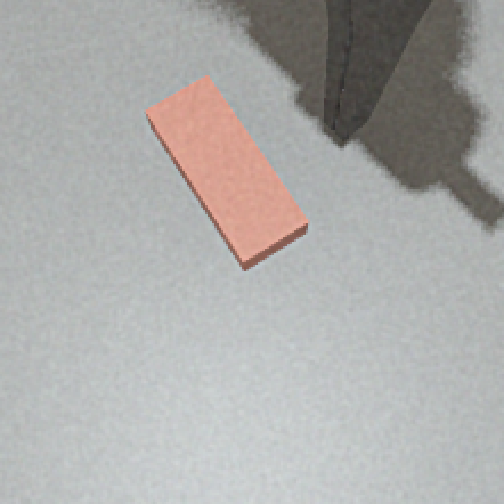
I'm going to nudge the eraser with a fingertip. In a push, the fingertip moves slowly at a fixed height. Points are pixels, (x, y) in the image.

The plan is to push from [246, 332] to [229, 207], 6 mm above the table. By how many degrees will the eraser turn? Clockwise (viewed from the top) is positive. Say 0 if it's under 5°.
0
